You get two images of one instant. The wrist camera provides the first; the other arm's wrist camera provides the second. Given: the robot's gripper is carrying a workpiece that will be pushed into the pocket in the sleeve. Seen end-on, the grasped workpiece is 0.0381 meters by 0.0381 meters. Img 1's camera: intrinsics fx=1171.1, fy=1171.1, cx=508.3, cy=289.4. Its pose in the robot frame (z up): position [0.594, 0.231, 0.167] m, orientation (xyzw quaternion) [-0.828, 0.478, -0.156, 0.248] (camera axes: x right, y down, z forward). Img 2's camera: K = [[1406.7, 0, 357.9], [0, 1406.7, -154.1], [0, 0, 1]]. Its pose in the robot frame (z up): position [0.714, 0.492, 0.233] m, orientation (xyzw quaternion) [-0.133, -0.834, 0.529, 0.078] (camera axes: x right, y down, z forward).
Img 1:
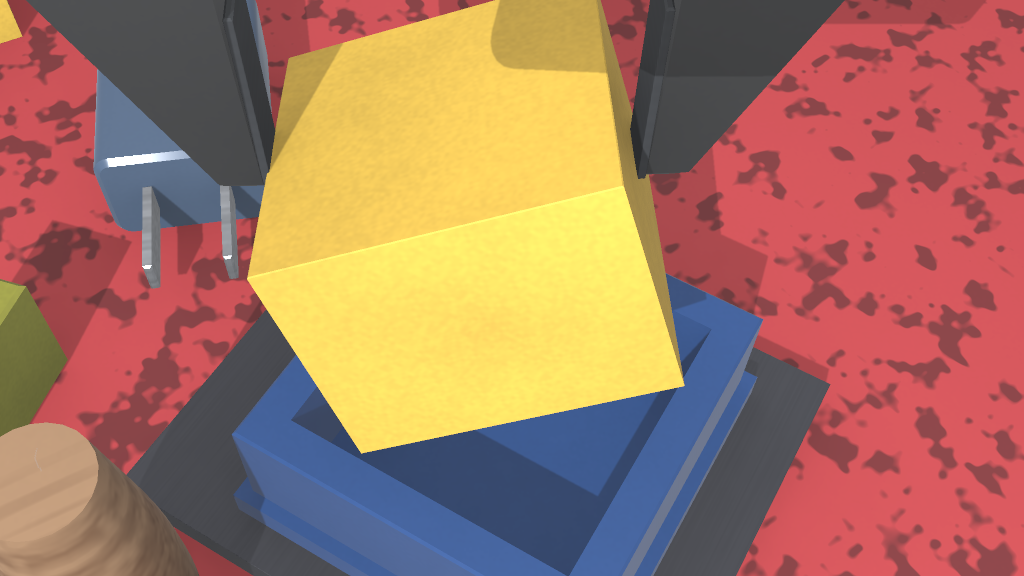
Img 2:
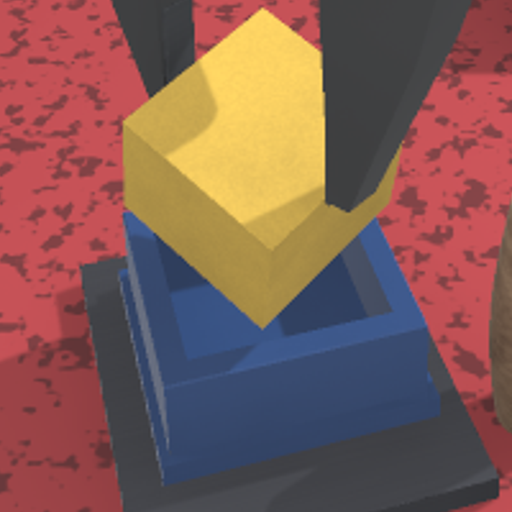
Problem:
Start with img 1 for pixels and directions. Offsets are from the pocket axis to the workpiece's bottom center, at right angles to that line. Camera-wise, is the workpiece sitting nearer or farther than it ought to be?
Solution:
farther
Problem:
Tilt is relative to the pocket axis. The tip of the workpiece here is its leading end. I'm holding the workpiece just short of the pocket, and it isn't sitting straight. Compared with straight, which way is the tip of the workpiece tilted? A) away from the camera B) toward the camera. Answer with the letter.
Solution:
B
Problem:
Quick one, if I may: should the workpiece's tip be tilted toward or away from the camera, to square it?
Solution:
Away
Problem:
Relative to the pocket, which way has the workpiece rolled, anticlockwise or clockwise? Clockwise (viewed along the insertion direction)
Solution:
anticlockwise
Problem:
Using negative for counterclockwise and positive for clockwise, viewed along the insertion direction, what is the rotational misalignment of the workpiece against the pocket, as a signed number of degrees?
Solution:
-33.2°
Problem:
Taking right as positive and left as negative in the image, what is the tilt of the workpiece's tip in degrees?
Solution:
18.5°
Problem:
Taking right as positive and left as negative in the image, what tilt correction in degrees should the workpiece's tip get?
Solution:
-18.5°
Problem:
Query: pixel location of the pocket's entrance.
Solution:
x=507, y=373
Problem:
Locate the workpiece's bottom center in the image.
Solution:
x=514, y=300
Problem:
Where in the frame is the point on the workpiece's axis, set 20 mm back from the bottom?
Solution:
x=463, y=183
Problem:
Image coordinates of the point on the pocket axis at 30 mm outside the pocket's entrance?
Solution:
x=513, y=242
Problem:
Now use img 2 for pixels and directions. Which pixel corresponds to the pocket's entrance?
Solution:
x=266, y=265
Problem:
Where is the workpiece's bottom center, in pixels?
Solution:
x=258, y=204
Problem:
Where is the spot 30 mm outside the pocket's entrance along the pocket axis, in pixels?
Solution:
x=261, y=148
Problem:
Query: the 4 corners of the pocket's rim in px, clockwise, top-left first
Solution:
x=151, y=221, x=334, y=184, x=393, y=312, x=187, y=360
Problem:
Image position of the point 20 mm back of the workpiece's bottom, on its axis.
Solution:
x=264, y=150
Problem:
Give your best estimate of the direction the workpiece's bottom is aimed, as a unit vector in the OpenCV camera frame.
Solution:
[-0.10, 0.70, 0.70]
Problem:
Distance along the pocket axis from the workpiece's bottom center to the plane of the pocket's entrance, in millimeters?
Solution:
16.4 mm
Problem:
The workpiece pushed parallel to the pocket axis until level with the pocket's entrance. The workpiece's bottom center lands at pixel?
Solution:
x=261, y=266
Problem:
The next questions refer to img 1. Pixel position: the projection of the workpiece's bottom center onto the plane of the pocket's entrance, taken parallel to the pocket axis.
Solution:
x=511, y=366
